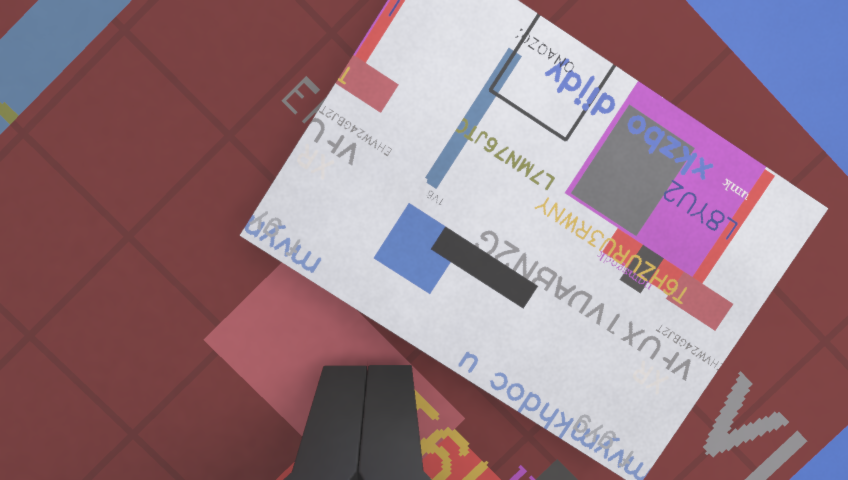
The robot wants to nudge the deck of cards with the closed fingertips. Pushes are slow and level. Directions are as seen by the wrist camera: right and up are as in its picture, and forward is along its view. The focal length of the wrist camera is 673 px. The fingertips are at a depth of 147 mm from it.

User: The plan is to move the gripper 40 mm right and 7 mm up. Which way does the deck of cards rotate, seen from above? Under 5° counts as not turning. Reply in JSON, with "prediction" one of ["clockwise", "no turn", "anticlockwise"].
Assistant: {"prediction": "anticlockwise"}
